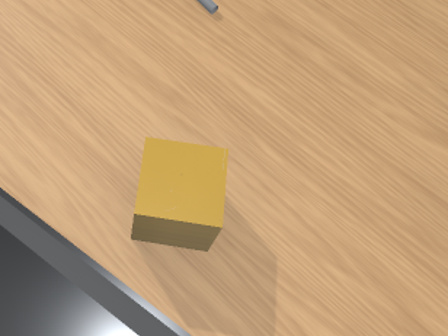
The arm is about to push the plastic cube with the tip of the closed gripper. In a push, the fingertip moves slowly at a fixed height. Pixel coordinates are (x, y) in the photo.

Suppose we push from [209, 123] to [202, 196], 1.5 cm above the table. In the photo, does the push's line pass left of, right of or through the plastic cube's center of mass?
Right of it

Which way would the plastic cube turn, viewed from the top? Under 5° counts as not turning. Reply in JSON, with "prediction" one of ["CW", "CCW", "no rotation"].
{"prediction": "CW"}
